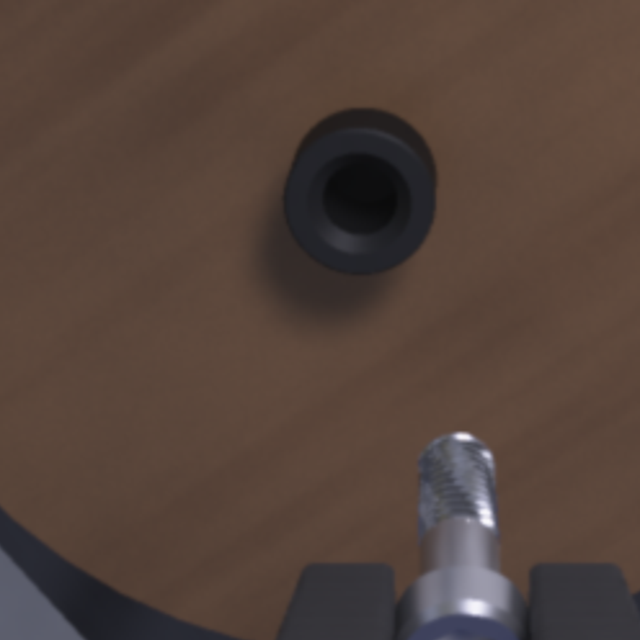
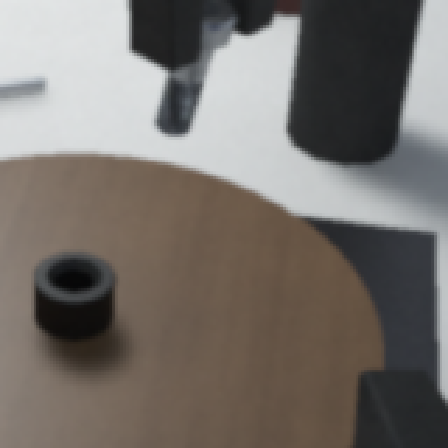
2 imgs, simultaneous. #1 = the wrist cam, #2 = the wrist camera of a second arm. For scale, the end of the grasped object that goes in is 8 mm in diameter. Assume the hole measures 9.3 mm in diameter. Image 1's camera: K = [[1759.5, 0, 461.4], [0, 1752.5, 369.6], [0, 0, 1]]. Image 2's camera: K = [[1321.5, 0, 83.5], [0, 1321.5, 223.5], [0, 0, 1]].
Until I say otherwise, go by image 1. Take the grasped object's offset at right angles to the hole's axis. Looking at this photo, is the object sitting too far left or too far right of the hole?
It's sitting too far right.

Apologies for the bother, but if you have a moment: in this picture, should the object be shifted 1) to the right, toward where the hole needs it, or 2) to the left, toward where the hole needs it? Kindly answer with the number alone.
2

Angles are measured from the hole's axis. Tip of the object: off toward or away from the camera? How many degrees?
Toward, 11.6°

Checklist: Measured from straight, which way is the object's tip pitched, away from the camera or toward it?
The tip is pitched 11.6° toward the camera.

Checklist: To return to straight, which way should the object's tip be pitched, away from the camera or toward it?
The tip should be pitched 11.6° away from the camera.

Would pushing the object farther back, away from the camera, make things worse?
Yes

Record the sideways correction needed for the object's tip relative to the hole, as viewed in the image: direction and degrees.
Right, 2.4°
